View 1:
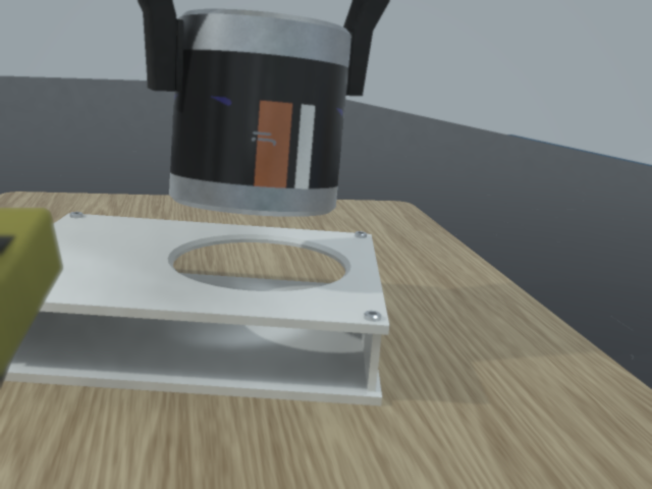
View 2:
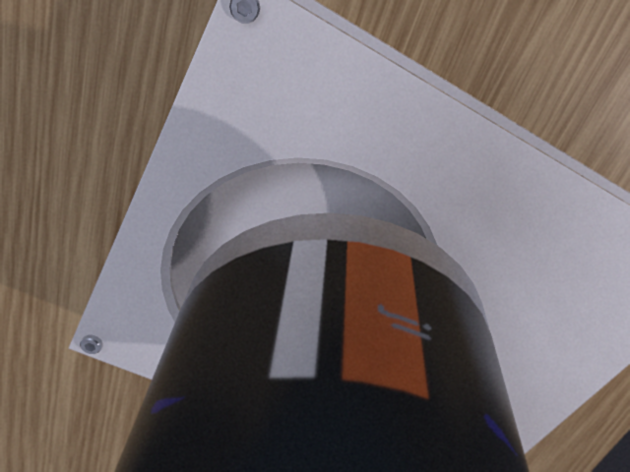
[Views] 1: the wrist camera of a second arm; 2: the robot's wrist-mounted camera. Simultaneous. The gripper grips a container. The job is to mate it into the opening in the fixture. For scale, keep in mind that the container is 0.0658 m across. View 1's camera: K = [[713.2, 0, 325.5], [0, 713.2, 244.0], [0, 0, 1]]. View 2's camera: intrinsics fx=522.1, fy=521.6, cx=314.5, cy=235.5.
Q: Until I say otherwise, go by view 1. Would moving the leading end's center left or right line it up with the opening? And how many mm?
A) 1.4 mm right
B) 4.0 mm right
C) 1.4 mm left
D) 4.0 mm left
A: B
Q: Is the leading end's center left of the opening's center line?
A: yes
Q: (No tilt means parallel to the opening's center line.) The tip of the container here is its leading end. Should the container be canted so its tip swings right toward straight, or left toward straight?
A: Right
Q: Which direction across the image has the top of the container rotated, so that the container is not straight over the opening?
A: Right
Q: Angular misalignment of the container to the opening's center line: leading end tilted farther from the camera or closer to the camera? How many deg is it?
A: closer, 7°
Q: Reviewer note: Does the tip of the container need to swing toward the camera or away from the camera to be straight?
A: The tip needs to swing 7° away from the camera.
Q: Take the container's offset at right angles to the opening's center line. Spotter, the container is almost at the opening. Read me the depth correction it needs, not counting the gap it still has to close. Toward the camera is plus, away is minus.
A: -9.6 mm
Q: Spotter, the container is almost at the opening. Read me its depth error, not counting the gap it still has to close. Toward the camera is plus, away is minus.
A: +9.6 mm
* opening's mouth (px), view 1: x=260, y=259
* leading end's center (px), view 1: x=253, y=204
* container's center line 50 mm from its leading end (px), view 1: x=262, y=76
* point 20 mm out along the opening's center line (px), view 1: x=262, y=213
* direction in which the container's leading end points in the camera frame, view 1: [-0.09, 0.98, 0.17]
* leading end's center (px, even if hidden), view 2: x=332, y=331
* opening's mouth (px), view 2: x=301, y=289
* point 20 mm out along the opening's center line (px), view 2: x=299, y=337
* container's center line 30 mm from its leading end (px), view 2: x=324, y=453
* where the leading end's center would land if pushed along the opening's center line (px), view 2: x=329, y=267
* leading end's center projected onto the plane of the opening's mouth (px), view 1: x=250, y=266
